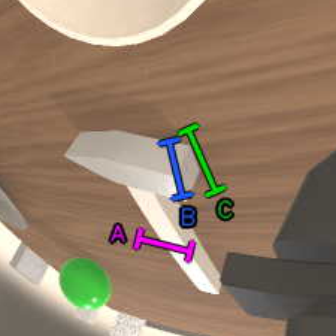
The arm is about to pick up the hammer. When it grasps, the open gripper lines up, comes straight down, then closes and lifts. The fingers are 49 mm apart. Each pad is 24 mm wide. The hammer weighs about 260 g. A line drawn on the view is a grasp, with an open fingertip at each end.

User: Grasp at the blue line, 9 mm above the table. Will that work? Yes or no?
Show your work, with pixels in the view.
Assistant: Open fingertips: (182, 196) and (169, 141)
Way in: clear.
The fingers overlap it by 12 mm from their tips.
Width at the pads: 23 mm
Once gripped, the pads press on it head-on.
Weight: about 260 g
Center of mass: (142, 174), 28 mm horizontally from the middle of where it's gripped
The pads can hold that.
Answer: Yes
